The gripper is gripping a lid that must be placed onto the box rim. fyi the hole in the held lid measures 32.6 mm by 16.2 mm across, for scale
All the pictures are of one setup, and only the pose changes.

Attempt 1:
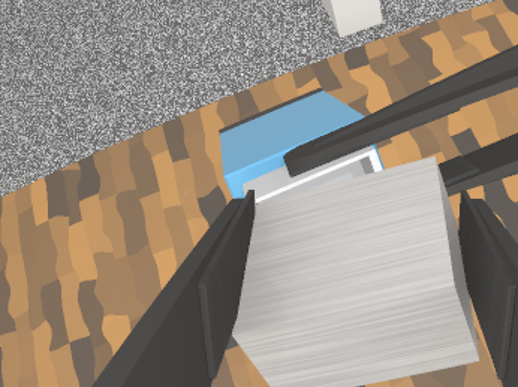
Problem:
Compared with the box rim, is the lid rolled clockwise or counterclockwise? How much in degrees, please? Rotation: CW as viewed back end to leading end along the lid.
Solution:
1° counterclockwise

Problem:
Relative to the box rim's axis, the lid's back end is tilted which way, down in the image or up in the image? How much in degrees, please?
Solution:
23° down
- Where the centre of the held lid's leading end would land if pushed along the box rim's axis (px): (336,187)

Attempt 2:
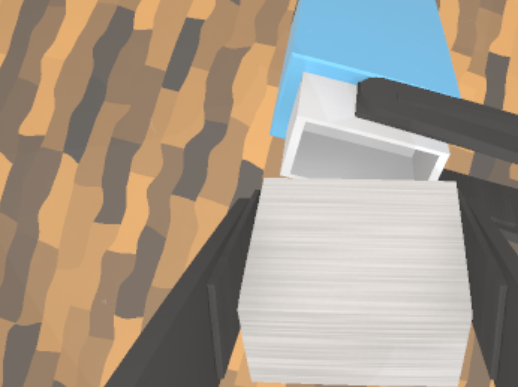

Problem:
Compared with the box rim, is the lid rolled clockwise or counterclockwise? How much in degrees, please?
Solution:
17° counterclockwise

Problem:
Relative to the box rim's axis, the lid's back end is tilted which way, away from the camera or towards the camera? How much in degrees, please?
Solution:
1° away
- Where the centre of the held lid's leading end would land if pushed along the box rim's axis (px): (359,181)

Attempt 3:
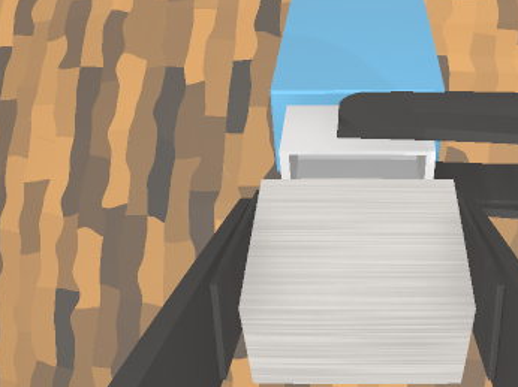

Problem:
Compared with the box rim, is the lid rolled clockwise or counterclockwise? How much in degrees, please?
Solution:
0°

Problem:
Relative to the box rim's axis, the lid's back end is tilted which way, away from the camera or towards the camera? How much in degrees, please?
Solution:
0°
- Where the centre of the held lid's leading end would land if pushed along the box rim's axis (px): (357,181)

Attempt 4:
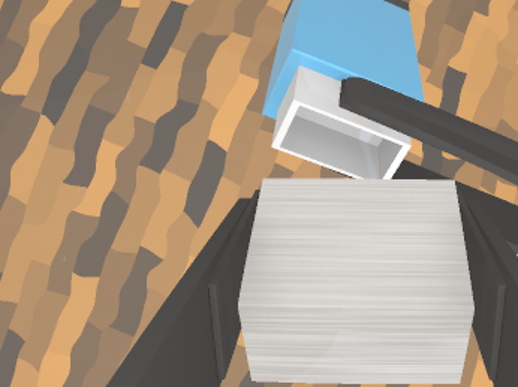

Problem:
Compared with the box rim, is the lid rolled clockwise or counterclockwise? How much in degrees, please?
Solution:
25° counterclockwise

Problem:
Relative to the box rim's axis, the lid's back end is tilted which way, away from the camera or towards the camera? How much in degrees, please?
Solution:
0°
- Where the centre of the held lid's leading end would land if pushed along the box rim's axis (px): (358,113)

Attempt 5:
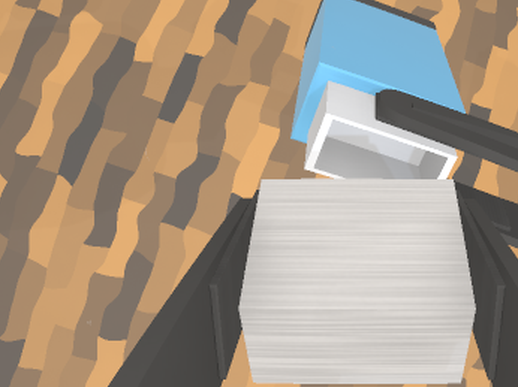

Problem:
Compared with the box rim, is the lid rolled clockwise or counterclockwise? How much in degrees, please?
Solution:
21° counterclockwise

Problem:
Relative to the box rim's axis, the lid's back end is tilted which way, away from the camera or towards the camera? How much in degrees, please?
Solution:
5° away
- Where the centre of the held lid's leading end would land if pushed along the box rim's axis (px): (356,154)

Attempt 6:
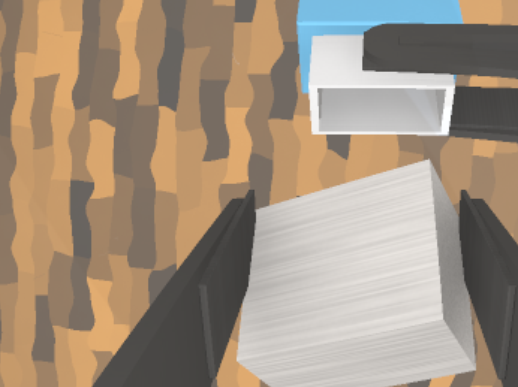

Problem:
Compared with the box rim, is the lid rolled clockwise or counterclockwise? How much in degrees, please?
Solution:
24° counterclockwise

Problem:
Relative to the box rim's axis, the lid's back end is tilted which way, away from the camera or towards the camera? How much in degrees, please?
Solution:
1° towards
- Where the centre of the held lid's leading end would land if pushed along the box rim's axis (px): (358,110)

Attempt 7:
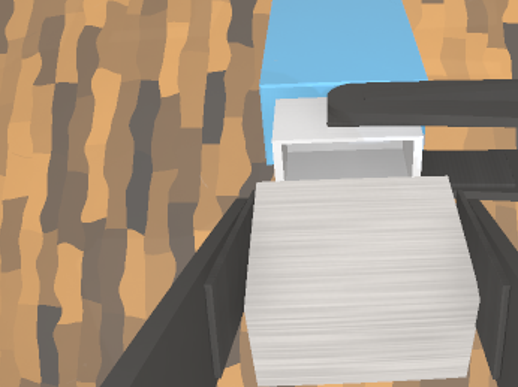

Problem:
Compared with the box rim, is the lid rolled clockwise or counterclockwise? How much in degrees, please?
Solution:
0°

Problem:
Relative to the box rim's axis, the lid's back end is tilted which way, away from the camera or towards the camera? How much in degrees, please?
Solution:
0°
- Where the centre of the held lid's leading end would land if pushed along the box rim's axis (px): (348,168)

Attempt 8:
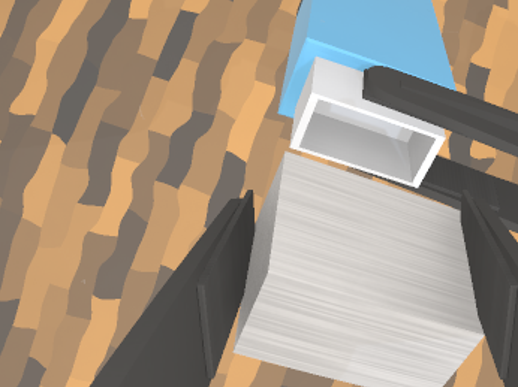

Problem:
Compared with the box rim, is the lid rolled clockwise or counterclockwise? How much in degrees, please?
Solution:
1° clockwise

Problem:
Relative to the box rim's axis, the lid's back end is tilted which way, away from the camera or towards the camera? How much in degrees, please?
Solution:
1° towards
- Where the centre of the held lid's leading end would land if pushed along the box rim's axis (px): (355,146)
